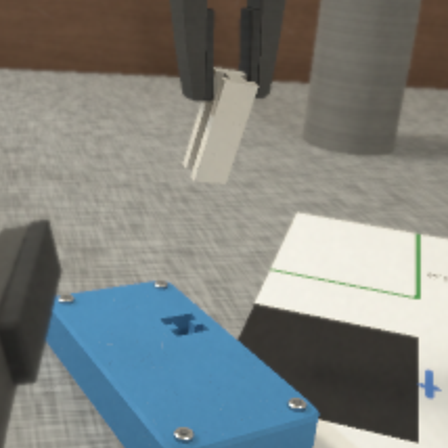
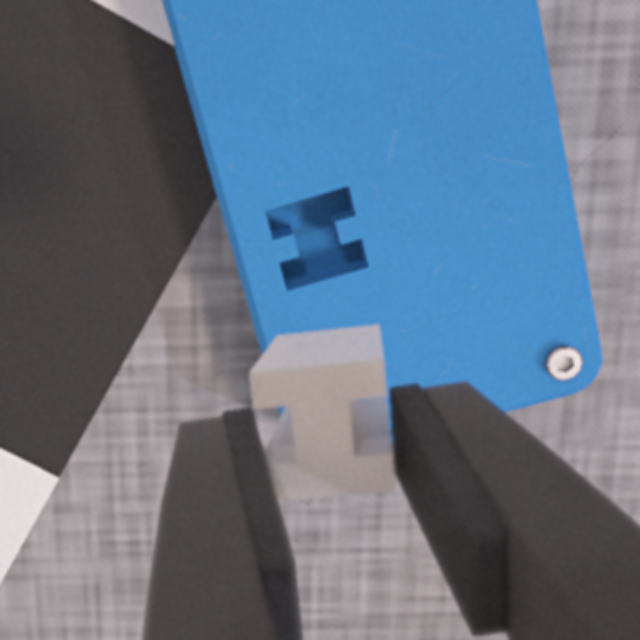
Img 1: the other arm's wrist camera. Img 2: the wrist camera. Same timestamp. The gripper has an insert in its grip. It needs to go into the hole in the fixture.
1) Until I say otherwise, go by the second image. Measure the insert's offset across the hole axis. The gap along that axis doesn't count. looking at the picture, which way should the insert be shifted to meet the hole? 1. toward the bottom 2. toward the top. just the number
2
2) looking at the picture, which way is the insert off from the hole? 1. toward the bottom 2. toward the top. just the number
1
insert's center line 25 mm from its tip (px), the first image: (229, 92)
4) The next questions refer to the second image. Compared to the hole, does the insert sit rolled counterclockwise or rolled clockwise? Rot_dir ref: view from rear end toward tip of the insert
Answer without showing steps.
clockwise
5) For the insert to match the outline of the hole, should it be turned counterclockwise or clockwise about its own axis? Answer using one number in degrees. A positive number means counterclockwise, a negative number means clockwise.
9
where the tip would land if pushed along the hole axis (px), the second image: (295, 275)
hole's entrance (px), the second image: (317, 239)
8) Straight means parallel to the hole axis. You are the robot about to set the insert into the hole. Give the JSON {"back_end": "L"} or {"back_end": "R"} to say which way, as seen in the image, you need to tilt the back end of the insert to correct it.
{"back_end": "R"}
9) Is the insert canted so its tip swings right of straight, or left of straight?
Right
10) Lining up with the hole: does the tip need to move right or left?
right
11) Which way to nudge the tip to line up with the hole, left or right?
right
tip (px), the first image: (204, 174)
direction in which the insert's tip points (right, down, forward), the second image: [0.19, -0.18, 0.97]
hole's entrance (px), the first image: (184, 324)
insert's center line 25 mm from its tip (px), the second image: (324, 421)
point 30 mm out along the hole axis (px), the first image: (194, 230)
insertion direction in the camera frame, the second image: [0.05, -0.36, 0.93]
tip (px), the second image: (332, 380)
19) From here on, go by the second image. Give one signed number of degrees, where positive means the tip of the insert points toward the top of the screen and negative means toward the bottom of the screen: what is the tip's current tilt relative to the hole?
-10
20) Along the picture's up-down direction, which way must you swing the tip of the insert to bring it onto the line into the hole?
Upward
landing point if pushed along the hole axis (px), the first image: (189, 316)
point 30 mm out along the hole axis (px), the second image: (344, 294)
